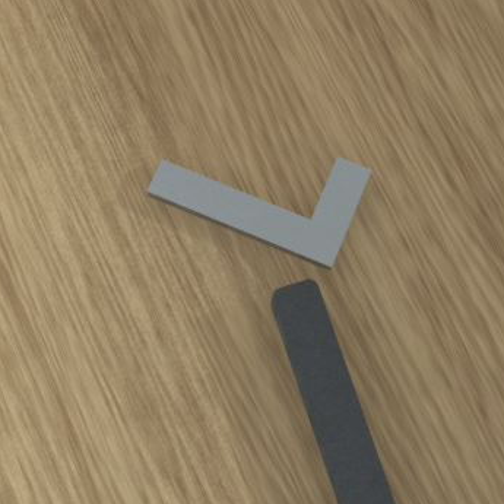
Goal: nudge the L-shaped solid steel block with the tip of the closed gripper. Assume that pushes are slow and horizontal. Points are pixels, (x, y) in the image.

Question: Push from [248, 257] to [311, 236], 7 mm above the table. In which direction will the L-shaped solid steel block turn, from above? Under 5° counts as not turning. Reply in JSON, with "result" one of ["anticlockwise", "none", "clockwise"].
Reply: {"result": "anticlockwise"}
